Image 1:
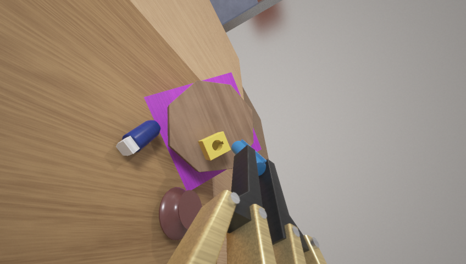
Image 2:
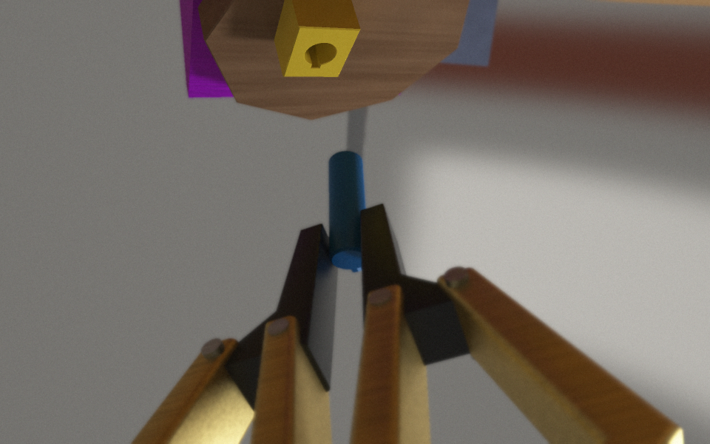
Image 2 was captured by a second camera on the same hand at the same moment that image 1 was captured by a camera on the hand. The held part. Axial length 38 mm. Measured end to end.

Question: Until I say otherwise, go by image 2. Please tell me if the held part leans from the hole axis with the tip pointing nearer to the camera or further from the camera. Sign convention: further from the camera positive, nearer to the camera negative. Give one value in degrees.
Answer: 21
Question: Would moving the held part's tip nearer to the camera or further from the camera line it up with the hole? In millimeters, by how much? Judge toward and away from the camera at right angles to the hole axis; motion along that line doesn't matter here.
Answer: Further, 0.6 mm
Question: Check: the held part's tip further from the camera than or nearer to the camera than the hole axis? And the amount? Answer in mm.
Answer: Nearer, 0.6 mm
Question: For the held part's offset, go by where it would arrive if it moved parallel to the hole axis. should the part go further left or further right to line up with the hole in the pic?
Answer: further right
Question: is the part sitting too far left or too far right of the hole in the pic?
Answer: too far left
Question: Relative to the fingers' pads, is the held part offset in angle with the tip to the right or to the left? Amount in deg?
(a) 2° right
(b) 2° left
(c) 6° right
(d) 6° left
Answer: c
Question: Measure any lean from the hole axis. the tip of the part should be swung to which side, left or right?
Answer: left
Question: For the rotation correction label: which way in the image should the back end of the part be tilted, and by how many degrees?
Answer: Right, 9°
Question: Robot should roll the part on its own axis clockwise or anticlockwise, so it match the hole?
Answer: clockwise
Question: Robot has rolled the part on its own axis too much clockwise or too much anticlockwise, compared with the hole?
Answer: anticlockwise
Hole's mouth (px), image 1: [217, 145]
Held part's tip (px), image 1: [237, 146]
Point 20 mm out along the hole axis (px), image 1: [225, 145]
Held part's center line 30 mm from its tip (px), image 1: [253, 163]
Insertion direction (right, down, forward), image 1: [-0.46, 0.08, 0.89]
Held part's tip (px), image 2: [345, 161]
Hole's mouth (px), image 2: [320, 54]
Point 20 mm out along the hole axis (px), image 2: [333, 102]
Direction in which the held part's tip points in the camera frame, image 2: [-0.04, -0.79, 0.61]
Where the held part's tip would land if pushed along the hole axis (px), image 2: [316, 54]
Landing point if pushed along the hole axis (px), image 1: [218, 146]
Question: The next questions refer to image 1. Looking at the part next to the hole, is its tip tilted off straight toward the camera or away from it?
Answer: Its tip is tilted off away from the camera.
